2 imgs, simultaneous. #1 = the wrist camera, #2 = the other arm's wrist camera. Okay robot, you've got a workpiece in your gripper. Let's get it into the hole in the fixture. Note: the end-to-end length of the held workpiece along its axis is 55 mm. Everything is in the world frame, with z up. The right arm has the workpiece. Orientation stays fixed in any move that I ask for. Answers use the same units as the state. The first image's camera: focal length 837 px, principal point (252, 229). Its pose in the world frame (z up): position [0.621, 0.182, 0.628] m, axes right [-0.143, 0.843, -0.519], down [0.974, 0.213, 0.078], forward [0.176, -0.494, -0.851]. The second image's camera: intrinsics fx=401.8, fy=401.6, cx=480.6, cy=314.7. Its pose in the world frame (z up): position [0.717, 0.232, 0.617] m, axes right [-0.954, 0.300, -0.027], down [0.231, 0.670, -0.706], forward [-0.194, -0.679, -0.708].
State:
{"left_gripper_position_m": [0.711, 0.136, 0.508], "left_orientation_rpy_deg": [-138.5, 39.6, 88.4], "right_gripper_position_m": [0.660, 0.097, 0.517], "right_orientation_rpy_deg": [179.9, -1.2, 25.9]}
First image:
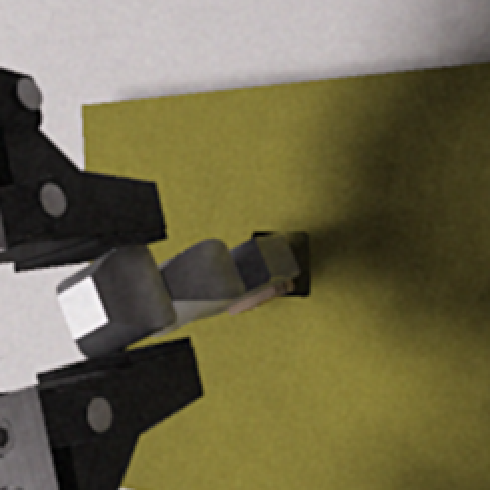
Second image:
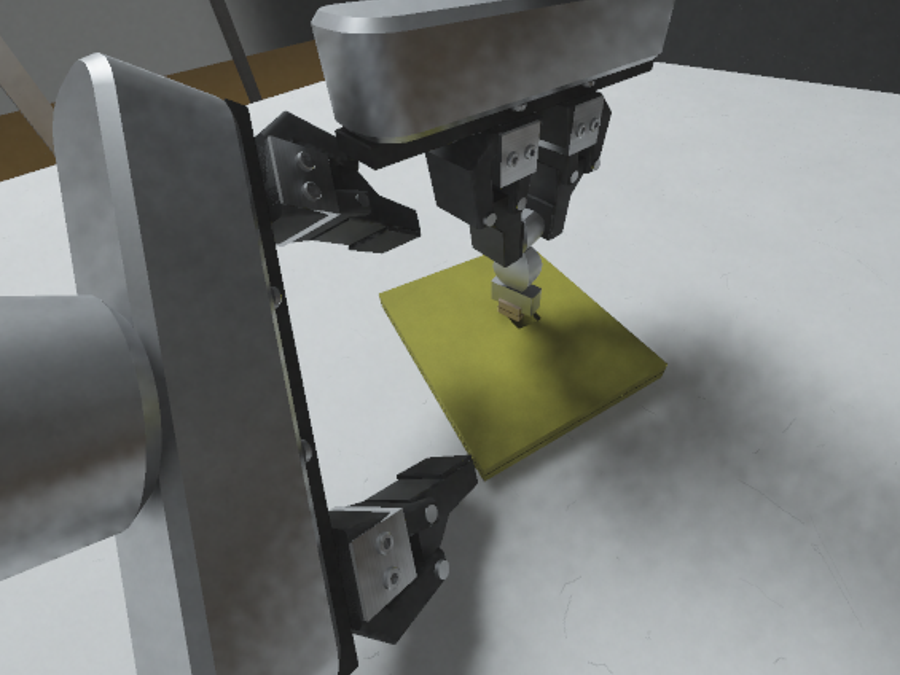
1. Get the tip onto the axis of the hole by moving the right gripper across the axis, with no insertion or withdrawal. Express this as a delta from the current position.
[-0.003, 0.003, 0.000]
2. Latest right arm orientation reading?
[179.9, -1.2, 25.9]
